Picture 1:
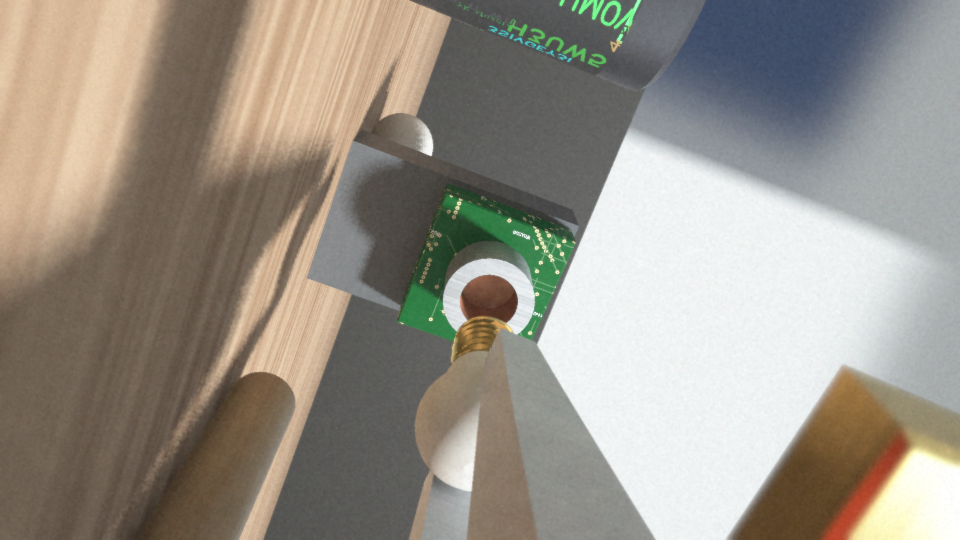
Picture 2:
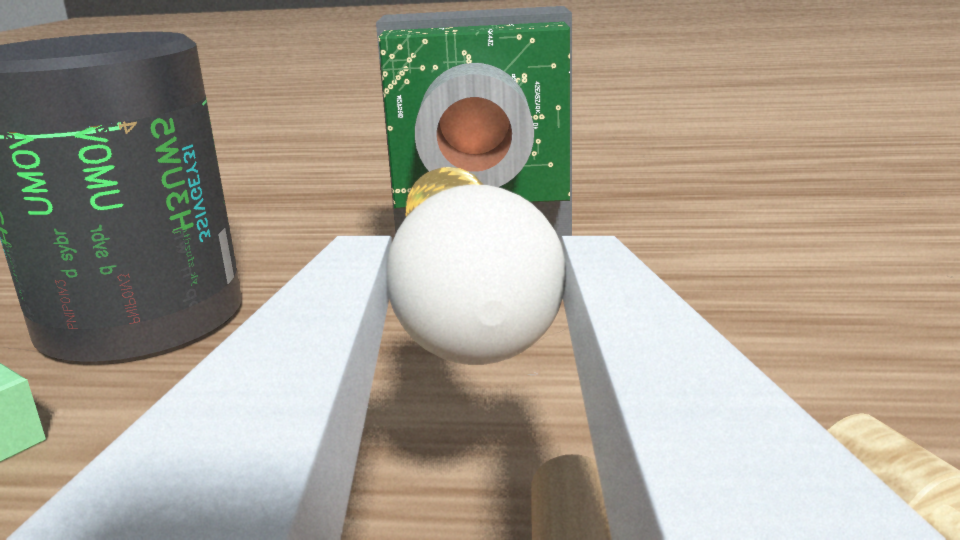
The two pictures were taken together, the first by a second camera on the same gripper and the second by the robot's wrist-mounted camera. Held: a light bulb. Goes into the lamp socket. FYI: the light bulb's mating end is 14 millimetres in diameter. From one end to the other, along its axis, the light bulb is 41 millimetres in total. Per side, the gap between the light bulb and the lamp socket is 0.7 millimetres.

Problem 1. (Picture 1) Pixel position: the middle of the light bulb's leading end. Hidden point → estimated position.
[485, 341]
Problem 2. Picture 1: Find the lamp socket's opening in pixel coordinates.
[488, 301]
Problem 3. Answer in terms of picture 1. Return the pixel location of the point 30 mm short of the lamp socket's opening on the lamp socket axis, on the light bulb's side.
[490, 351]
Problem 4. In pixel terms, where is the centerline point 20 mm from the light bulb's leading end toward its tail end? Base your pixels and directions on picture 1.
[480, 397]
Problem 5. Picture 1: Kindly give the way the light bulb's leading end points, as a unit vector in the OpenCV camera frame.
[0.06, -0.48, 0.87]
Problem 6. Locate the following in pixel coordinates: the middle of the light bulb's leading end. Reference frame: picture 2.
[446, 206]
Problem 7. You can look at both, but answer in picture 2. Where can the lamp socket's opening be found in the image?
[474, 134]
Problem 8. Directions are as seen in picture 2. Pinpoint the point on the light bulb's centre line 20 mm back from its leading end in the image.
[465, 250]
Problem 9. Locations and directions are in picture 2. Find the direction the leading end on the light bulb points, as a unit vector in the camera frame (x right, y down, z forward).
[-0.16, -0.38, 0.91]
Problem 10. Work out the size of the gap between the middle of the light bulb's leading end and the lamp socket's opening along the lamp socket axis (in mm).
36
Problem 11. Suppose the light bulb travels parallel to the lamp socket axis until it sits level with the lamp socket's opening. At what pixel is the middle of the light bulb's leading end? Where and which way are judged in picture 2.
[452, 150]
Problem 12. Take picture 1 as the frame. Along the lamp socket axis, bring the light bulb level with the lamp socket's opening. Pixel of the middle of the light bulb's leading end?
[484, 282]
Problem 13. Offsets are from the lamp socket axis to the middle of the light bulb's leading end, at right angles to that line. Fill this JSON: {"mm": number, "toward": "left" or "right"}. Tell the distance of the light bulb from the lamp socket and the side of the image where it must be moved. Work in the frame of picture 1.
{"mm": 1, "toward": "right"}
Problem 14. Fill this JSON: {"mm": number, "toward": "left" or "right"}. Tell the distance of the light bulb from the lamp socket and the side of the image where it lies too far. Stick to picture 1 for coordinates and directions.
{"mm": 1, "toward": "left"}
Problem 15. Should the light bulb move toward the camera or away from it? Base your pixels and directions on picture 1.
away
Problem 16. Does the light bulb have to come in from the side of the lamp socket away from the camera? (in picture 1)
No
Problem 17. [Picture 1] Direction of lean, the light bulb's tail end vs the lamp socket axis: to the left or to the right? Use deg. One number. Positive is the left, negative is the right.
4
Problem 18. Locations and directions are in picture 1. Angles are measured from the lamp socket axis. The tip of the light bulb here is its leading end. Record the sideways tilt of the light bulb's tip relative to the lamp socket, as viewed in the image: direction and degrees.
Right, 4°
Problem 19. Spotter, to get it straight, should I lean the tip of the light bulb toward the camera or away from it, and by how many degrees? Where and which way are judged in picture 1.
Away from the camera, 9°
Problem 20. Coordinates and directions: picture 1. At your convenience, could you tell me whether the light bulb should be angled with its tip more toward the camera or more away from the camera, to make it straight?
Away
